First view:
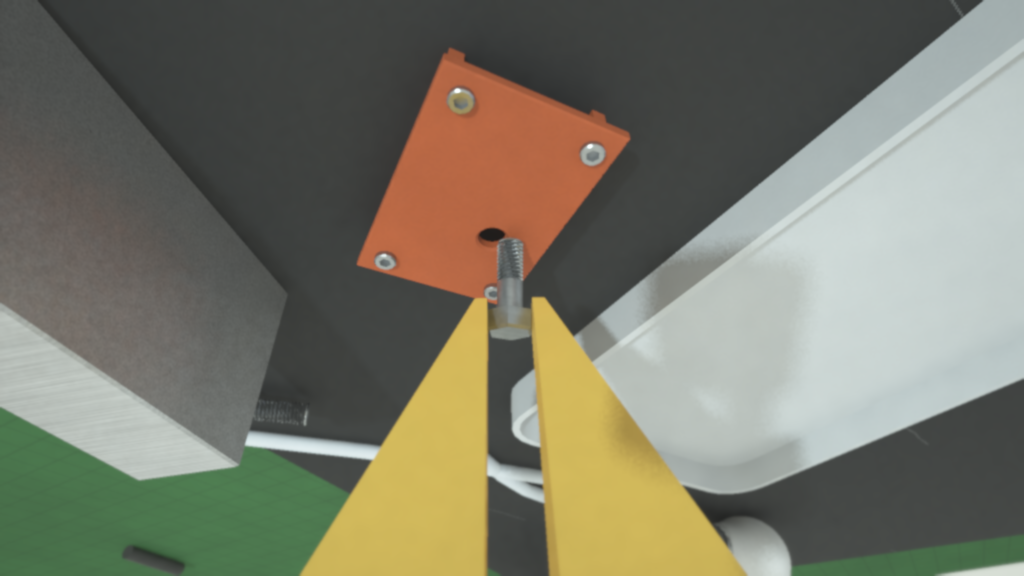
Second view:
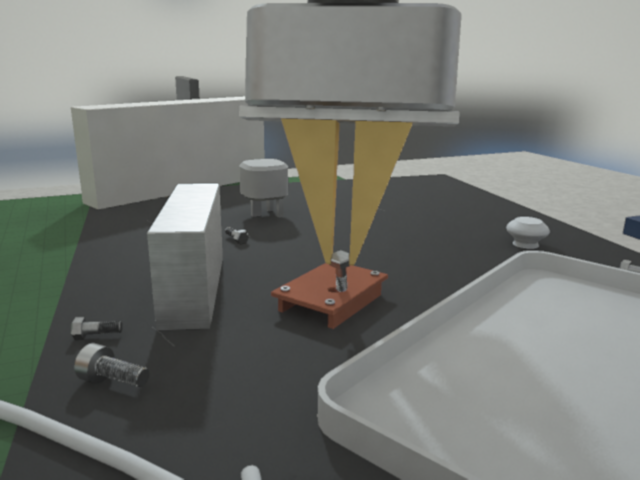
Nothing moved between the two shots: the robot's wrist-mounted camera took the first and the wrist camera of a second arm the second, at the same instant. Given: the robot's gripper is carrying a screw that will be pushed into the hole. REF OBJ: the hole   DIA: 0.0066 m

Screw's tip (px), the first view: (510, 242)
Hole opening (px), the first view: (492, 239)
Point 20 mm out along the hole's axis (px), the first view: (492, 308)
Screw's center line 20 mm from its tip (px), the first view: (509, 325)
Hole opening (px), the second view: (334, 289)
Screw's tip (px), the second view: (341, 288)
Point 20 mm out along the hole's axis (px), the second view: (334, 254)
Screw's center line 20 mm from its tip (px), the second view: (340, 258)
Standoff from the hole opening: 1.0 mm
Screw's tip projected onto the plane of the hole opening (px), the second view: (341, 290)
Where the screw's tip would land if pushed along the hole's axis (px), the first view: (510, 239)
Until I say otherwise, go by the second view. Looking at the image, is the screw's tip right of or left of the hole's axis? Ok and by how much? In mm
Right, 4.1 mm
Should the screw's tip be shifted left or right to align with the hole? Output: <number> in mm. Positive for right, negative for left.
-4.1
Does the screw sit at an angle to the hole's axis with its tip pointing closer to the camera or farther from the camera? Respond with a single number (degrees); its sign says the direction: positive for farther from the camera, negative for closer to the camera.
18
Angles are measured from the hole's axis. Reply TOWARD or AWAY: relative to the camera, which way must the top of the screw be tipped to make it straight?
AWAY
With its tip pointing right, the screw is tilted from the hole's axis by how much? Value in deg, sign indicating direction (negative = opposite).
3
